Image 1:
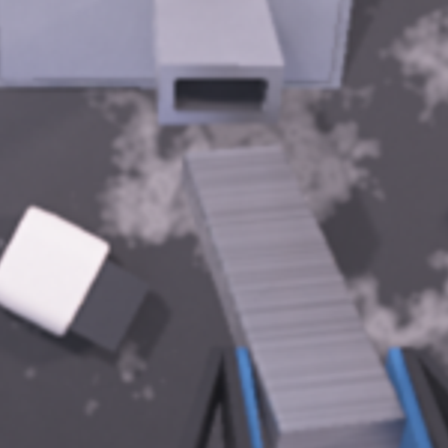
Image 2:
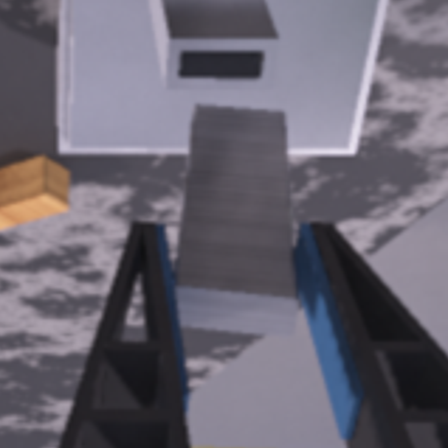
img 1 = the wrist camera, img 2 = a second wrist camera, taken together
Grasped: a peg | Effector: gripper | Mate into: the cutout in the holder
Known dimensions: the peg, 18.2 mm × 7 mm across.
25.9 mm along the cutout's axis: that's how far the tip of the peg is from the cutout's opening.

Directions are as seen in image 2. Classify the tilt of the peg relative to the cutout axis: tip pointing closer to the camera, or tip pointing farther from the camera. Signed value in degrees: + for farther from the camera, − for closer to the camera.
+10
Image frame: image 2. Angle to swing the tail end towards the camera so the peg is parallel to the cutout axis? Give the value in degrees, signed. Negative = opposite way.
-10
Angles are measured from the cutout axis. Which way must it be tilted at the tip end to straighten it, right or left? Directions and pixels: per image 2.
left
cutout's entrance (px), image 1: (220, 94)
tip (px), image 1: (231, 164)
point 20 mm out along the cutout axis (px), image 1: (227, 143)
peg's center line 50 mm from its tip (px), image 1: (310, 364)
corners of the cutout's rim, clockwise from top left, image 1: (173, 77), (269, 77), (265, 112), (172, 111)
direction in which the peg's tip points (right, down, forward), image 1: [-0.16, -0.68, 0.72]
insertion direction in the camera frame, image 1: [0.00, -0.60, 0.80]
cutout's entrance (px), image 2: (221, 64)
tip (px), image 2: (237, 123)
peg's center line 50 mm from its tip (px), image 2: (234, 257)
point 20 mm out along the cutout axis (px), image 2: (234, 113)
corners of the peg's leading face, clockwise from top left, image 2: (192, 103), (286, 111), (282, 143), (189, 135)
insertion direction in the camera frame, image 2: [0.00, -0.59, 0.81]
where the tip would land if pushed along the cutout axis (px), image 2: (220, 59)
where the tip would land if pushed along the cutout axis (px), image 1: (221, 100)
